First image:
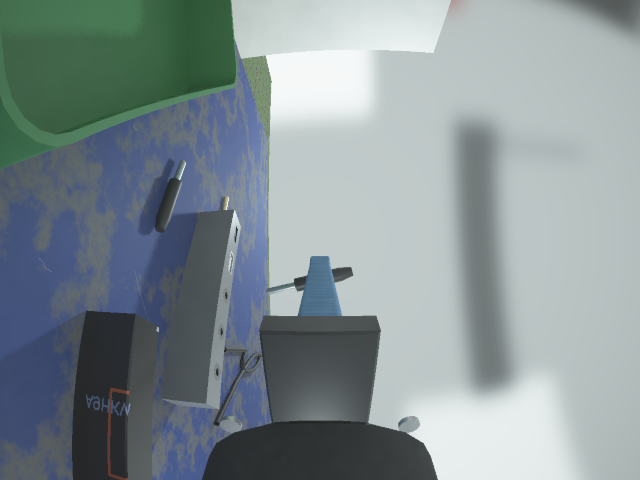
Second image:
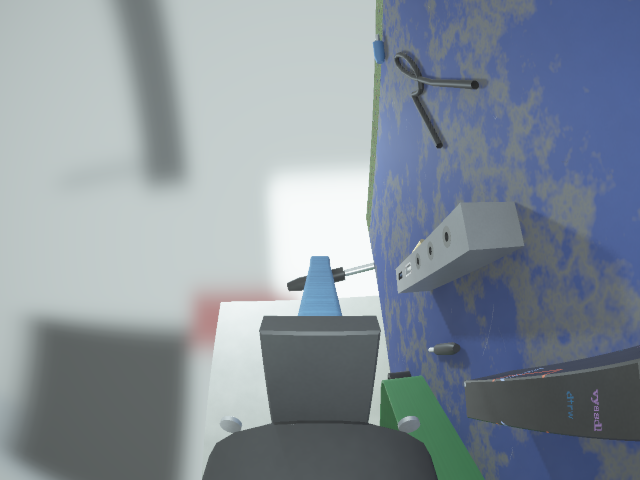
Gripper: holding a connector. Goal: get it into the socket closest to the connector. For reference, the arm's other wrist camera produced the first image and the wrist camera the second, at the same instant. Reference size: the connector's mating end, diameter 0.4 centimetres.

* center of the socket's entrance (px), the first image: (226, 295)
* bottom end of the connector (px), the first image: (266, 291)
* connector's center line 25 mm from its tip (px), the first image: (307, 282)
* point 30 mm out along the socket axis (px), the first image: (274, 294)
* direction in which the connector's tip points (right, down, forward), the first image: [-0.97, 0.25, 0.08]
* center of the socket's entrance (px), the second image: (417, 261)
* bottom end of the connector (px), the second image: (374, 265)
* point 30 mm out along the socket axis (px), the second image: (366, 264)
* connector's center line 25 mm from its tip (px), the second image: (332, 276)
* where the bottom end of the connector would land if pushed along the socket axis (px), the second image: (417, 262)
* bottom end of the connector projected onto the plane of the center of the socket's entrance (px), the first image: (226, 292)
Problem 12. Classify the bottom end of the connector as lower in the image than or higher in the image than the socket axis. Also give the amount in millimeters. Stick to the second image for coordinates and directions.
0.8 mm lower
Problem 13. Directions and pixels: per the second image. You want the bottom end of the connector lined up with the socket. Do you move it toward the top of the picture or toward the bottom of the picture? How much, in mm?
0.8 mm up
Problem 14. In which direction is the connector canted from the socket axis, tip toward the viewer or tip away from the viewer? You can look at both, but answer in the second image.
toward
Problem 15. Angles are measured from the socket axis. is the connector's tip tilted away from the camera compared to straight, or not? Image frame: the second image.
no
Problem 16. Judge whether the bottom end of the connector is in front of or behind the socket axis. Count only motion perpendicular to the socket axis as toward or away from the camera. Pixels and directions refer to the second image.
behind
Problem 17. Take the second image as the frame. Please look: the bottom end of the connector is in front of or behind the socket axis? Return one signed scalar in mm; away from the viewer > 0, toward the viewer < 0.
1.2
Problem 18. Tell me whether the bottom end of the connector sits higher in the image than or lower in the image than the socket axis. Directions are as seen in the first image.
higher
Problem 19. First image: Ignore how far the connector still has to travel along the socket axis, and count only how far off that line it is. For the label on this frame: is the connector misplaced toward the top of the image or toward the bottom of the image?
Top
